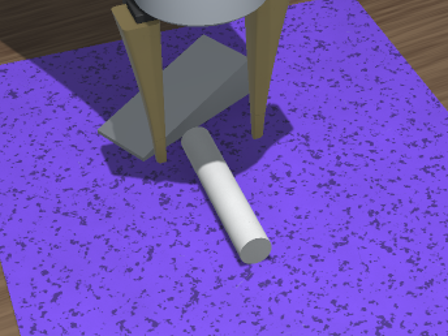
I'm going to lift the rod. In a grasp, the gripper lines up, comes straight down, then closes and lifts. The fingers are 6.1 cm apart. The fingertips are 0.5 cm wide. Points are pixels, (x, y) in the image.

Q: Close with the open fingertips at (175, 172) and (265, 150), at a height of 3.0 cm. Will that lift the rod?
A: No.
